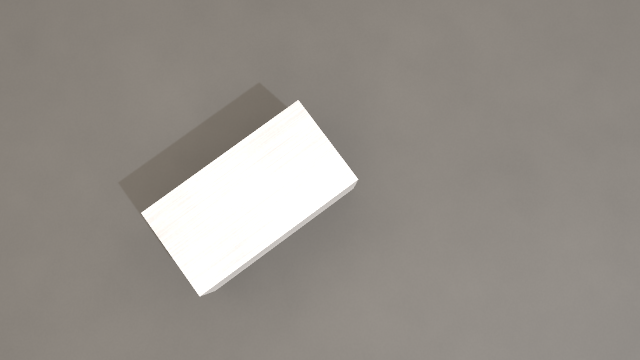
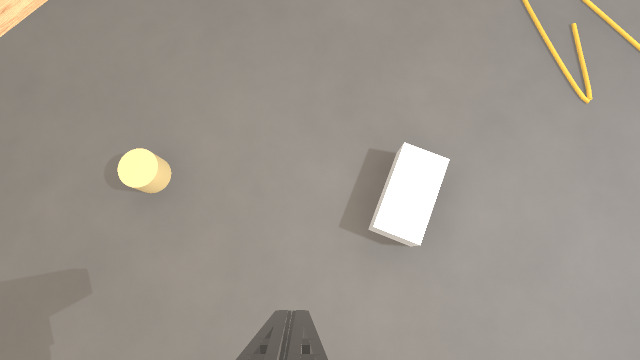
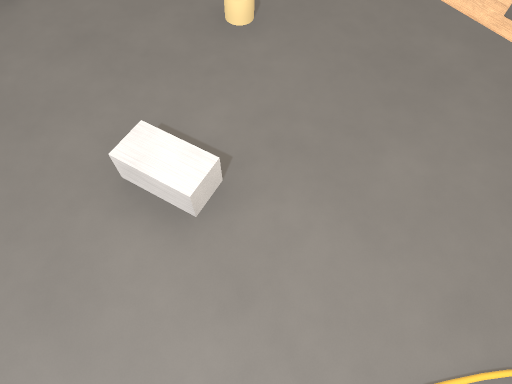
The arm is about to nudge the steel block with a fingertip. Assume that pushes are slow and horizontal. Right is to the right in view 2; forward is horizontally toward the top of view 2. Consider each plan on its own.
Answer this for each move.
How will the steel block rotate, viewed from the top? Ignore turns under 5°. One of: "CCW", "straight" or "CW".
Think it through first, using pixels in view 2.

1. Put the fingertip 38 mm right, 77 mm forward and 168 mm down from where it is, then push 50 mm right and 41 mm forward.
Center of mass: (407, 195)
Path: (358, 189) to (418, 139)
Looking along the push, its line passes 29 mm left of the center of mass.
Pushing on the left turns it clockwise.
Answer: CW

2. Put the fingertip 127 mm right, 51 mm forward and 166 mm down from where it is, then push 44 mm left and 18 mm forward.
Center of mass: (407, 195)
Path: (473, 221) to (415, 199)
The line of the push goes through the center of mass.
That leaves almost no lever to turn it.
Answer: straight

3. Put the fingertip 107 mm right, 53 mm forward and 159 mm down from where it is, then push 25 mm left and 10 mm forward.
Center of mass: (407, 195)
Path: (450, 218) to (416, 205)
Looking along the push, its line passes 6 mm left of the center of mass.
Pushing on the left turns it clockwise.
Answer: CW
